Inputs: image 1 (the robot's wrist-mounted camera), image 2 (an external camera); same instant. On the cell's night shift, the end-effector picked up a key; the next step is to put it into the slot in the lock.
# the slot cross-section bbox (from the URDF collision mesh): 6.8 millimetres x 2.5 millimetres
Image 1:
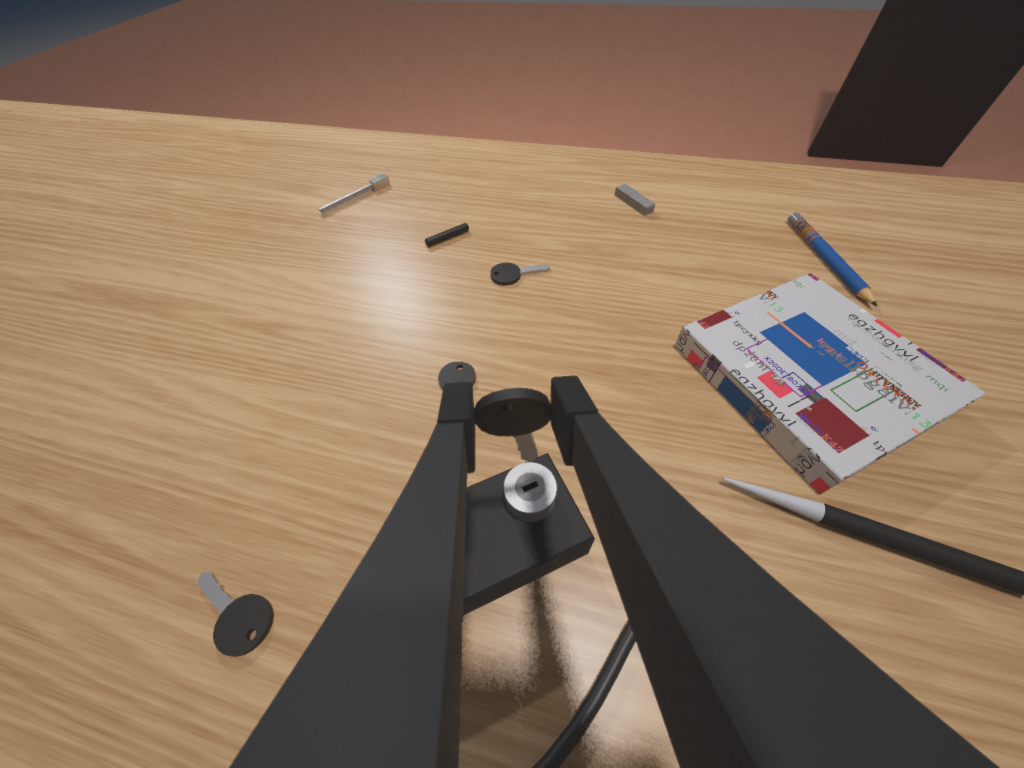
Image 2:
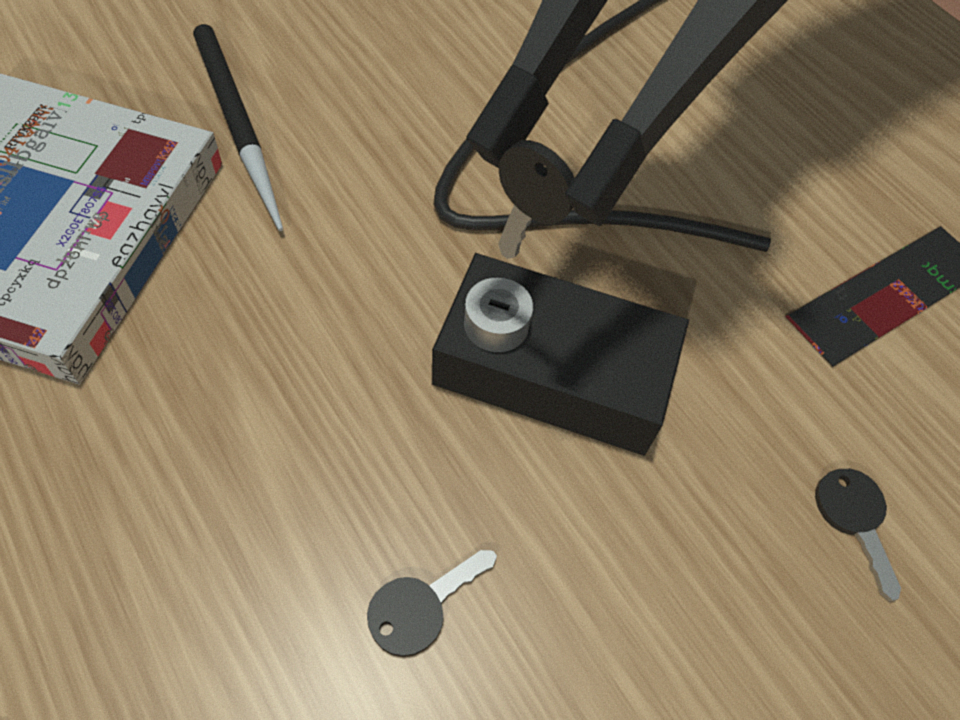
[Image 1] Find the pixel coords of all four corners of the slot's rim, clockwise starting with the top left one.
[521, 487], [536, 480], [539, 485], [523, 492]
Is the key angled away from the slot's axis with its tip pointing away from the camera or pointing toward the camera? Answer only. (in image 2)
Away
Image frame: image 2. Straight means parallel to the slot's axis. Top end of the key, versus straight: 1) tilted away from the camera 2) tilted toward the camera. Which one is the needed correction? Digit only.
1
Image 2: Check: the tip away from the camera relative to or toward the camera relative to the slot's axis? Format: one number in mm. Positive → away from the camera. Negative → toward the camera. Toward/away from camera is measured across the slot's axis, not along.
-0.1
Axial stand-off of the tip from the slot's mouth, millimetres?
26.0 mm
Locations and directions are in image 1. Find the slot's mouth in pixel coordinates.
[530, 486]
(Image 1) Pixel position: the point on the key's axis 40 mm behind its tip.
[508, 401]
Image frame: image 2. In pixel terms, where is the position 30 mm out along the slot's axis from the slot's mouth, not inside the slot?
[508, 245]
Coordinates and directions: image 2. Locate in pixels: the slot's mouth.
[499, 305]
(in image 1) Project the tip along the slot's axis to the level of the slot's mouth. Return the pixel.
[530, 486]
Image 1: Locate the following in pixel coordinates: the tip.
[530, 458]
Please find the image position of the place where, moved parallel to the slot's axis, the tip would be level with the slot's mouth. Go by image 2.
[499, 305]
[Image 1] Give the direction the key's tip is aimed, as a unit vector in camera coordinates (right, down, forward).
[0.19, 0.54, 0.82]
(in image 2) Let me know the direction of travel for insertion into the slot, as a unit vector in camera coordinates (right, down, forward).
[-0.06, 0.51, 0.86]
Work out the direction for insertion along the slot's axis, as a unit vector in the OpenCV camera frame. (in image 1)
[0.04, 0.59, 0.81]
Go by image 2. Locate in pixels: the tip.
[506, 254]
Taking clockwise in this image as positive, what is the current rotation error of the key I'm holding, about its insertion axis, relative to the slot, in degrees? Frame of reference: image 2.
+19°
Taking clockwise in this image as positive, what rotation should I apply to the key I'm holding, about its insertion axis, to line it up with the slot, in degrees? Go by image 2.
-19°
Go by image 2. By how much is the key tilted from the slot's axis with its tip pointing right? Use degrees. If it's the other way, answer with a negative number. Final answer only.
-9
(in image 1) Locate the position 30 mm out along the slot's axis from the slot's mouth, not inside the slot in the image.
[530, 453]
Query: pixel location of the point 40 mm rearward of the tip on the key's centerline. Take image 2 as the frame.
[545, 165]
